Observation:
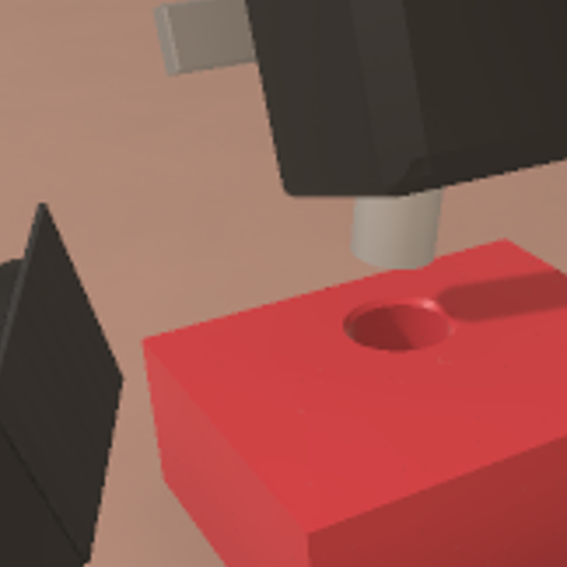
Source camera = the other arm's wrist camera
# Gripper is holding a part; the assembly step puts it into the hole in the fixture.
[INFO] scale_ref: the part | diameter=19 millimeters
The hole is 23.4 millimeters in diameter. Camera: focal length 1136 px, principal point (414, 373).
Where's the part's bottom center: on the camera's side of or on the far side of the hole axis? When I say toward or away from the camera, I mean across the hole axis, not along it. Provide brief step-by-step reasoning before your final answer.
Bottom at (392, 251), hole at (399, 323)
Gap along the axis ≈ 16.4 mm
Pushed straight in, it lands at (394, 315)
Its miss has a component of 7.3 px away from the camera
Scale that way ≈ 2.04 px/mm
Offset = 7.3 / 2.04 = 3.6 mm
So: Far side
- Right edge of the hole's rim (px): (450, 321)
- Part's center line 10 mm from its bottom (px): (397, 209)
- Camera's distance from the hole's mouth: 26.0 cm
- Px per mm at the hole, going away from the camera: 2.1
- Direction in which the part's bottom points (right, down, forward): [-0.12, 0.85, 0.51]
